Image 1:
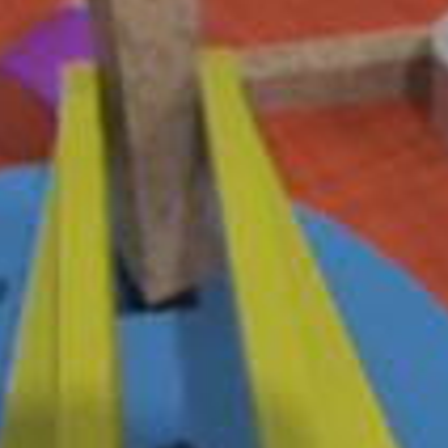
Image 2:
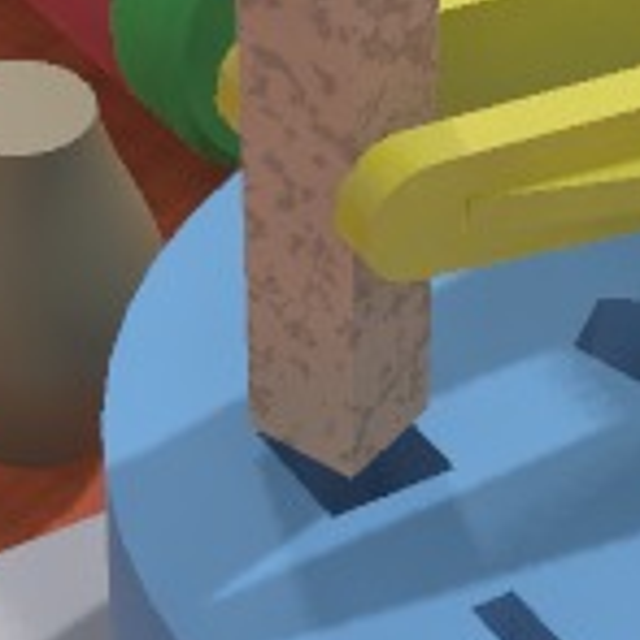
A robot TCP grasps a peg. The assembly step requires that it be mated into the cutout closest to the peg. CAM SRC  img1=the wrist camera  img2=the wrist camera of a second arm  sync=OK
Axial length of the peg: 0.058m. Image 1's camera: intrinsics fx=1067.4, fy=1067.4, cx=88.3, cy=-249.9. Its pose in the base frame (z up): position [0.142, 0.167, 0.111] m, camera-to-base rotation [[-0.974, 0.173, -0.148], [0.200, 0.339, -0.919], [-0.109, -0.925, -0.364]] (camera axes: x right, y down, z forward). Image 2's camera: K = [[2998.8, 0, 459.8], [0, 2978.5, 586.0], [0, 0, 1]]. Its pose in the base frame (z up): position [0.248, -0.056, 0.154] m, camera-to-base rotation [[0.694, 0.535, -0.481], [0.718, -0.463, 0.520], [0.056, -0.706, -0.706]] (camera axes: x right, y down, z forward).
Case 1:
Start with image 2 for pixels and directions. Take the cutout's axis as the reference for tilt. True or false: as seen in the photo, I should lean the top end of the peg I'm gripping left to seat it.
False
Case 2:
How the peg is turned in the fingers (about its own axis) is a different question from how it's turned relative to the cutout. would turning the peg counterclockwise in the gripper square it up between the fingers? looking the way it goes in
no
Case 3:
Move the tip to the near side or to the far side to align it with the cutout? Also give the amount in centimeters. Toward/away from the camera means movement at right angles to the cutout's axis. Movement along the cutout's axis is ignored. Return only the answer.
0.2 cm to the near side
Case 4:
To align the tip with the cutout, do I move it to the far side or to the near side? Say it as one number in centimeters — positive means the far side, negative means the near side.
-0.2
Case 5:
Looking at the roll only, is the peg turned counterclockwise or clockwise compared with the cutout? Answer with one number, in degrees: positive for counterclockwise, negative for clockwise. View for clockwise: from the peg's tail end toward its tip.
21
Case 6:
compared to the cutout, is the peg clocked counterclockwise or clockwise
counterclockwise
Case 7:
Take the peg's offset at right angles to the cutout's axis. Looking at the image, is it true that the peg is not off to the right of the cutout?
Yes
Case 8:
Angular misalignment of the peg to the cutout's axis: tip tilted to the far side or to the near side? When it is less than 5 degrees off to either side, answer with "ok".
ok
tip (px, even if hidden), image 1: (168, 265)
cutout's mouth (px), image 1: (152, 275)
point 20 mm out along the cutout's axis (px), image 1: (138, 154)
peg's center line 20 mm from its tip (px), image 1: (154, 139)
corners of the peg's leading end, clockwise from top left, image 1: (125, 255), (182, 231), (212, 276), (152, 302)
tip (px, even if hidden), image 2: (339, 423)
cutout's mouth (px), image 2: (355, 450)
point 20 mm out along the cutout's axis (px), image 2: (363, 249)
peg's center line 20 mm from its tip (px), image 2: (338, 224)
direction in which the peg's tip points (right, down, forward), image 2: [-0.03, 0.69, 0.72]
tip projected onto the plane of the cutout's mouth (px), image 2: (338, 435)
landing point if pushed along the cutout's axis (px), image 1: (169, 272)
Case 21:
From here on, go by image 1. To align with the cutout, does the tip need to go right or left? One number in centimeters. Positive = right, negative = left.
-0.2
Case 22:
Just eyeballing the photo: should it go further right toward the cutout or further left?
It should go further left.
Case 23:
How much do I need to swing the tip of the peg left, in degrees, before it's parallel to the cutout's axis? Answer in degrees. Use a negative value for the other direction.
0
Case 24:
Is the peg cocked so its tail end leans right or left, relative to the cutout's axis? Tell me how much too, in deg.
0 degrees
